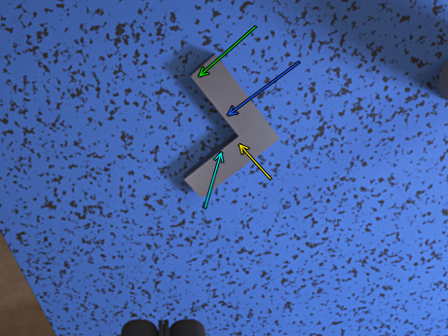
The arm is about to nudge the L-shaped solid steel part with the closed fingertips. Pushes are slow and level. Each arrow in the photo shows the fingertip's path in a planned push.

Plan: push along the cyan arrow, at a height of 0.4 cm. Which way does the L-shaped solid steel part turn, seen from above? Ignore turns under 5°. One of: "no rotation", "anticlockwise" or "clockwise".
clockwise
